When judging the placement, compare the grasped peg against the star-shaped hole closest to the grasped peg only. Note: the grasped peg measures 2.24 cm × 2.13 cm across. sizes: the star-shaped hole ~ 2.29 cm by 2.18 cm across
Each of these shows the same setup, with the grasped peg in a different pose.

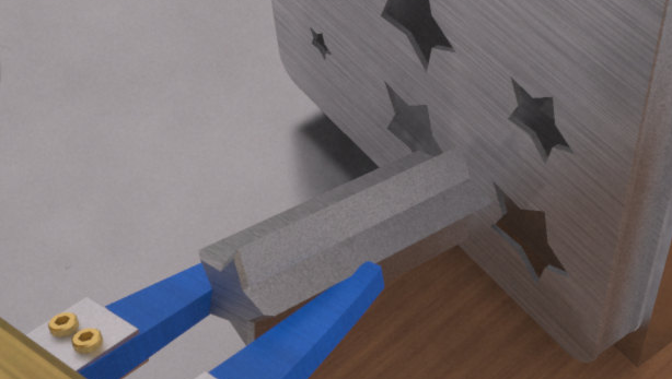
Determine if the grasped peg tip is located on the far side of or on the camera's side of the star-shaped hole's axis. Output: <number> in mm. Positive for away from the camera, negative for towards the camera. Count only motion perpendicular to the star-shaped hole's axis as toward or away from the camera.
0.6
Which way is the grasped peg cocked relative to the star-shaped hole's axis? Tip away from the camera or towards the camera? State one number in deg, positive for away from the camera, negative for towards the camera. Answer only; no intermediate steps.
18
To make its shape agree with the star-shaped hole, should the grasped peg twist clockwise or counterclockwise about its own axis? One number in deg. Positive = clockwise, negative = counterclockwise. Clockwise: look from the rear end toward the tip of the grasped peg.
23

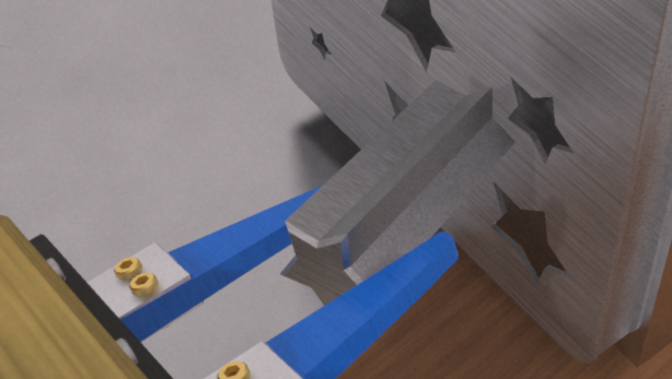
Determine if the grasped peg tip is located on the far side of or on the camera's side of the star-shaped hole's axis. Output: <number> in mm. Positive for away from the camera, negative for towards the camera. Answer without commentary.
2.9
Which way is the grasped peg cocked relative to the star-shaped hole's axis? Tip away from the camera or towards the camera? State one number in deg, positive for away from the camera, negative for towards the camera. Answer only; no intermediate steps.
25
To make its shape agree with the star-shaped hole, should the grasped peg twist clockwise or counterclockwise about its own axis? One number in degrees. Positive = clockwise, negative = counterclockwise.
1

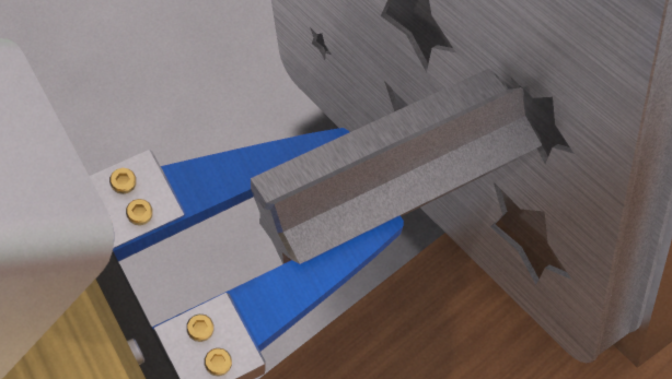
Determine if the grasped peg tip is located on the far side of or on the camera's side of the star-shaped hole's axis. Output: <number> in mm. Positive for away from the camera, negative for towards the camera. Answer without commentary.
2.8
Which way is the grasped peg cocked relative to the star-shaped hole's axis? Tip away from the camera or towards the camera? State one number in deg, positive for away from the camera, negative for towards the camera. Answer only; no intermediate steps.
-4
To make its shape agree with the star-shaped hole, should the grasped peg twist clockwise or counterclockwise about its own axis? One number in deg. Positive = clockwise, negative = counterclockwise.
4

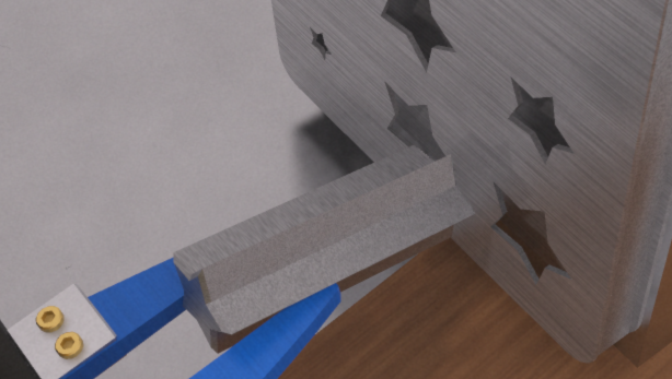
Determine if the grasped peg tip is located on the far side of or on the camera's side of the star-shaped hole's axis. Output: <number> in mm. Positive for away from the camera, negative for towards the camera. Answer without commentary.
4.8
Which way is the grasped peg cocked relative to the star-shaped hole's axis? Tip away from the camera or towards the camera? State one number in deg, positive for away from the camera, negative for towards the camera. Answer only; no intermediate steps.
7
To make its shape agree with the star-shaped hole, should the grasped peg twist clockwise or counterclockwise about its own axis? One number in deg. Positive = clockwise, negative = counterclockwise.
13

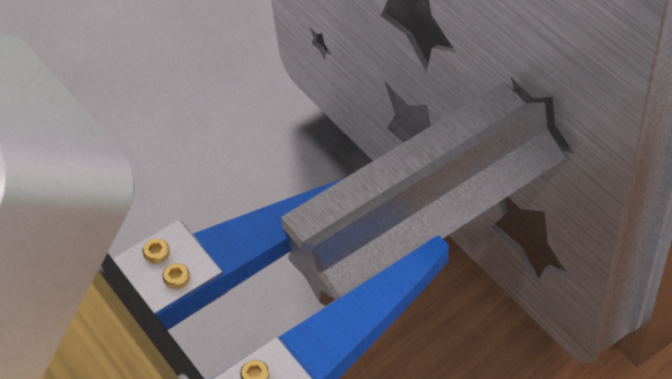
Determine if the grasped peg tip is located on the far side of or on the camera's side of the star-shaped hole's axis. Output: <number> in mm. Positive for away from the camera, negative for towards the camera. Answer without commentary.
0.0
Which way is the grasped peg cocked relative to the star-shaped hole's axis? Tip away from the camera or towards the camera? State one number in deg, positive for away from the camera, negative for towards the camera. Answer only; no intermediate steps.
0
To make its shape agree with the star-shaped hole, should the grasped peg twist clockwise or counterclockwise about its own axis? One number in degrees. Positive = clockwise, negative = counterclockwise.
0

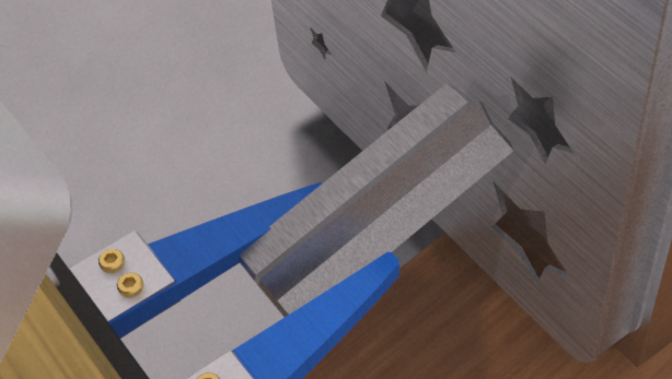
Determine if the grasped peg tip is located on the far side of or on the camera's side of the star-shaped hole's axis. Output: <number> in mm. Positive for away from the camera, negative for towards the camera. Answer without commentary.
3.3
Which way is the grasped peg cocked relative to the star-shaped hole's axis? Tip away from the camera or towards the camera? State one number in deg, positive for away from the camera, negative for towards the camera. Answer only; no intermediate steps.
-12
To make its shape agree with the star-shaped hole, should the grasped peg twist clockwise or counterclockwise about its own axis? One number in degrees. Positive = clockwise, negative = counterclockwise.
7

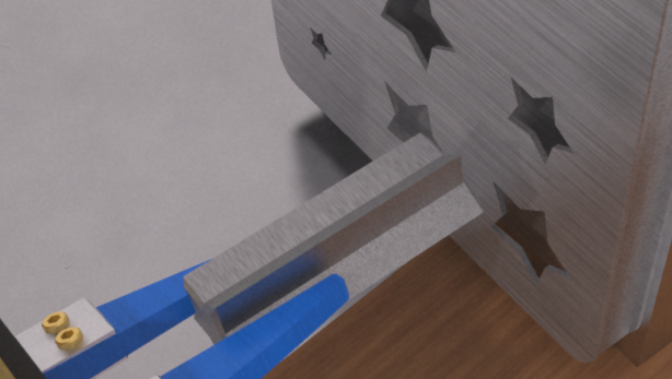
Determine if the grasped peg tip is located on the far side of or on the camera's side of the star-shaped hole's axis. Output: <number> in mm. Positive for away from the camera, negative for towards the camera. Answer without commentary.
0.0
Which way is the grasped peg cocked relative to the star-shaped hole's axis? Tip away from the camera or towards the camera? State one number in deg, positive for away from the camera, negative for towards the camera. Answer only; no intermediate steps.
0
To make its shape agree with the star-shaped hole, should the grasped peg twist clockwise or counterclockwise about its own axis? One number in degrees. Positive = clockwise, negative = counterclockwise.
0
